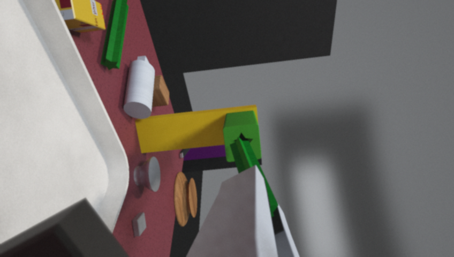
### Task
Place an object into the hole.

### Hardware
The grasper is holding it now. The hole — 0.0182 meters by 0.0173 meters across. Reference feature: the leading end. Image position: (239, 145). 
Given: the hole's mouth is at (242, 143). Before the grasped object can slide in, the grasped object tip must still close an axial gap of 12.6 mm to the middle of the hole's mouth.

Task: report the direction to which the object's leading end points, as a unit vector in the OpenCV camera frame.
[-0.13, -0.38, 0.92]
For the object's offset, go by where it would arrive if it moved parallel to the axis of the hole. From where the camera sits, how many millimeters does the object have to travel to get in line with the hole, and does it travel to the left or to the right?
2.3 mm, to the right
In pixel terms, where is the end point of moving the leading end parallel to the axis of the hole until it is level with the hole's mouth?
(239, 140)
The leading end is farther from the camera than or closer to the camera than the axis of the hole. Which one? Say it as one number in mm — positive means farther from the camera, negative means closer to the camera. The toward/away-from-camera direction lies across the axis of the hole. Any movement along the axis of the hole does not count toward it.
-2.6
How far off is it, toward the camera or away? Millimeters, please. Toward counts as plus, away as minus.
+2.6 mm
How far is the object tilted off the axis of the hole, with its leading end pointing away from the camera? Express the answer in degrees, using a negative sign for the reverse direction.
-9
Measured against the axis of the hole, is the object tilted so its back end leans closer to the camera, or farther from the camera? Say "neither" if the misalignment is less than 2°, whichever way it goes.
farther
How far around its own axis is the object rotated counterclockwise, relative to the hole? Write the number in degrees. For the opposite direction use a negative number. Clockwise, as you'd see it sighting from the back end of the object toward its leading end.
+3
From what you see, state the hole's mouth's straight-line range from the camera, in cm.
22.5 cm
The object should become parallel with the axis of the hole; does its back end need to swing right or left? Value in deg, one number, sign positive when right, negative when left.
-9
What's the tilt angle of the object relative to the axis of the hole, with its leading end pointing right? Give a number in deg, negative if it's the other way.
-9
